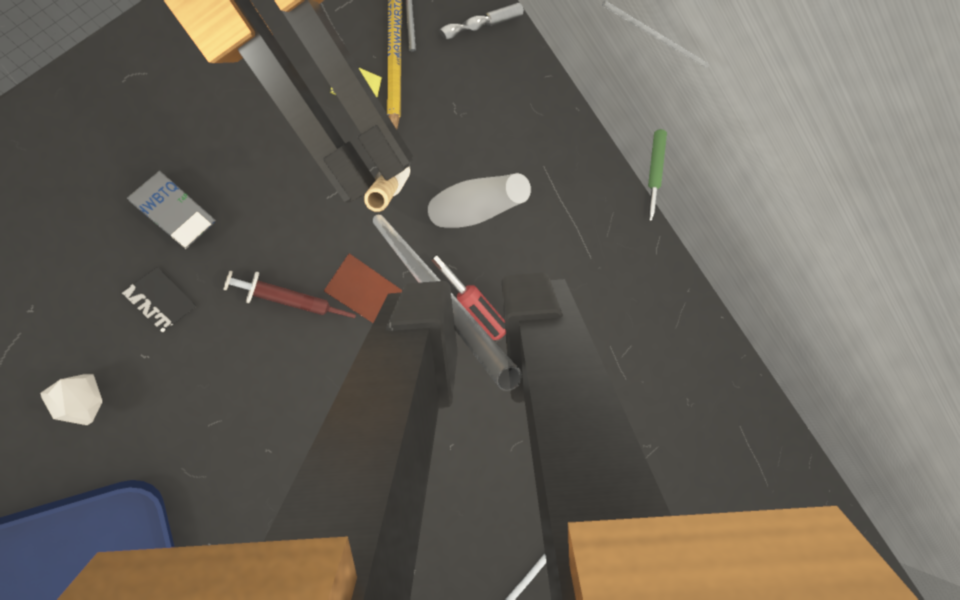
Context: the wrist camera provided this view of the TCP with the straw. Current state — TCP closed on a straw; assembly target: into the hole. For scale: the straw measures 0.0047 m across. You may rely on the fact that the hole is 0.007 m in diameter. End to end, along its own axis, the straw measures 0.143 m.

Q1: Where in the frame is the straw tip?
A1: (378, 220)
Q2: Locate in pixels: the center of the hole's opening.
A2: (376, 200)
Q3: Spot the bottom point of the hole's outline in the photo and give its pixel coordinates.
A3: (376, 208)
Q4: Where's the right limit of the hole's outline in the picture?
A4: (384, 200)
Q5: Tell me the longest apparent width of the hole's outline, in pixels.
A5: 18
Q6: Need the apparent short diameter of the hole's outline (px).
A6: 16
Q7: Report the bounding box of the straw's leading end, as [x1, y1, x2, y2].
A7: [372, 214, 384, 226]
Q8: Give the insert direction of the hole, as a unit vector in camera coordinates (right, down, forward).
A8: [0.00, -0.42, 0.91]
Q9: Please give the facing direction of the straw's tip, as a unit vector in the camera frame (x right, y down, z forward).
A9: [-0.33, -0.33, 0.89]
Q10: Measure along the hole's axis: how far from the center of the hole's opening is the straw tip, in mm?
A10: 1.6 mm
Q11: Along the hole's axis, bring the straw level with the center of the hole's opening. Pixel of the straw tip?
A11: (379, 219)
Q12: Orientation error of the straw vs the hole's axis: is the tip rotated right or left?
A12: Left
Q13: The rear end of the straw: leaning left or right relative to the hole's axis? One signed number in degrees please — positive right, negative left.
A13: 19
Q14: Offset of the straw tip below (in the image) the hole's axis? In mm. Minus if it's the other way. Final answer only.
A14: 8.1
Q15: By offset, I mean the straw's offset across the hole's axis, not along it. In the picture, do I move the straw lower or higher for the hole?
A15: Move it higher in the picture.
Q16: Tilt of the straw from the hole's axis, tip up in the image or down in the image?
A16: Down
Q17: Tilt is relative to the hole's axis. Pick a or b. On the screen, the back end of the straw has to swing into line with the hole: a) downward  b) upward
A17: a
